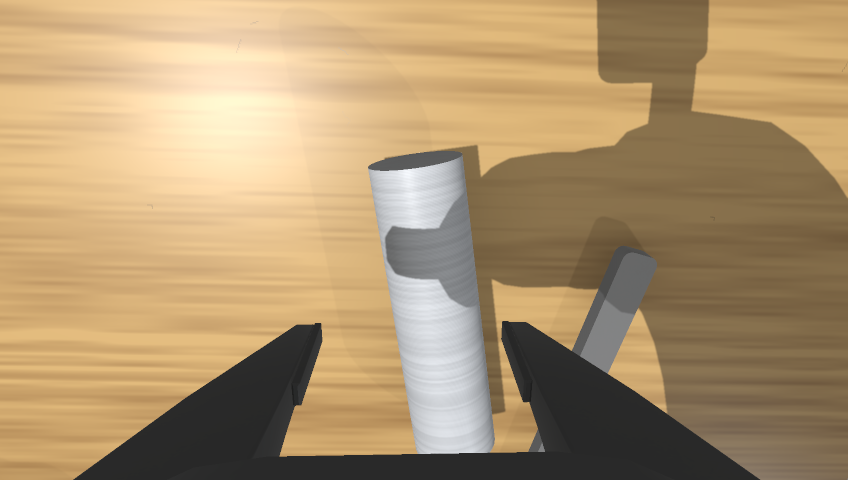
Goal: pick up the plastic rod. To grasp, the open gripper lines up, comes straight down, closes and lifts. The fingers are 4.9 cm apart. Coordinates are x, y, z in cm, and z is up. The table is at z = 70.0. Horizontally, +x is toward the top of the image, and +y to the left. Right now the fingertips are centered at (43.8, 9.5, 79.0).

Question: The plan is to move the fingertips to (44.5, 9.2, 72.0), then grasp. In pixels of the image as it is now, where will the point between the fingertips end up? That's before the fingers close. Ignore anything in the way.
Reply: (418, 233)

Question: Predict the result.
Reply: It's held firmly, and lifts cleanly.

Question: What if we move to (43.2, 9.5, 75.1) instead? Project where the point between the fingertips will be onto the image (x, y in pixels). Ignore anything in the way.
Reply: (411, 292)

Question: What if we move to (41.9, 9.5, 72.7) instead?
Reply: (411, 300)

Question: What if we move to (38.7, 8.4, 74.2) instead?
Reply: (440, 390)

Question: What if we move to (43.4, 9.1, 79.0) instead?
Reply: (426, 342)

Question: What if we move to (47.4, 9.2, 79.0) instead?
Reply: (424, 201)

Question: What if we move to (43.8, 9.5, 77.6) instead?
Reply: (411, 308)

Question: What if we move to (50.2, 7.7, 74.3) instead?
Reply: (467, 83)
